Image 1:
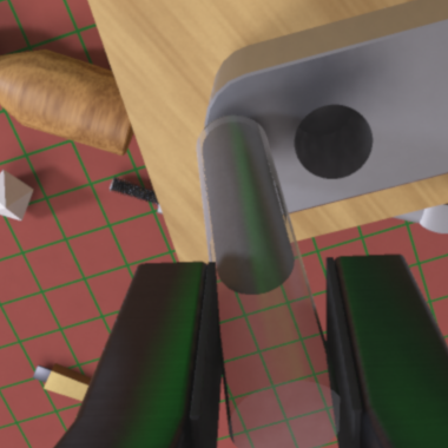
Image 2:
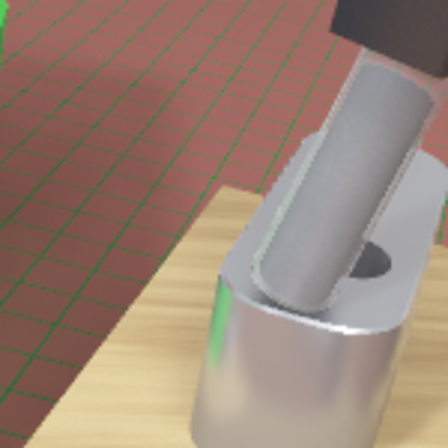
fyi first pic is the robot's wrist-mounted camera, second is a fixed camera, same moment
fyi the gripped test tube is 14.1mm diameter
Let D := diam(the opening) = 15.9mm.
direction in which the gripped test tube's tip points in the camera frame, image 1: [-0.15, -0.51, 0.85]

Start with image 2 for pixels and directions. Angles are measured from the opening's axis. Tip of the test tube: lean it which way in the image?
Right

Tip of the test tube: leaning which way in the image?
Left
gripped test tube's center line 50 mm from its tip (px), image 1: (268, 326)
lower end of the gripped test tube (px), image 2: (289, 288)
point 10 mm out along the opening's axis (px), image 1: (338, 159)
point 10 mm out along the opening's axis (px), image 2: (358, 202)
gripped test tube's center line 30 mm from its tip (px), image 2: (376, 126)
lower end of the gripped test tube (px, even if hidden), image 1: (231, 144)
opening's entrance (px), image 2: (346, 254)
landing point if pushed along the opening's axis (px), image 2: (287, 297)
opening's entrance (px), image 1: (333, 142)

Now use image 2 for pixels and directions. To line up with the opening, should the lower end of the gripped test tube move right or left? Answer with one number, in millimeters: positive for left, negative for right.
-7.7

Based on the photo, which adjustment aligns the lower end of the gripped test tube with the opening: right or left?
right

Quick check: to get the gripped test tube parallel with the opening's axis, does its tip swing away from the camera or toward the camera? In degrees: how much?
away, 2.7 deg

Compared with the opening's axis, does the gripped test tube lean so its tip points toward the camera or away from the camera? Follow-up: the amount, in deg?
toward, 2.7 deg

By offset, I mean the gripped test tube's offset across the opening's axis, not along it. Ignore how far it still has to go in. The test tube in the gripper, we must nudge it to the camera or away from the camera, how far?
Away from the camera, 18.8 mm.

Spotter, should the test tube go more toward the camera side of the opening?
No
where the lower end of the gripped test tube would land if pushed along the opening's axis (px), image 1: (232, 141)

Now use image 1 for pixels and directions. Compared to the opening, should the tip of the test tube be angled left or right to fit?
Right.

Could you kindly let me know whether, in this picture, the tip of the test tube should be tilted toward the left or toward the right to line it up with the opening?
The tip should be tilted toward the right.
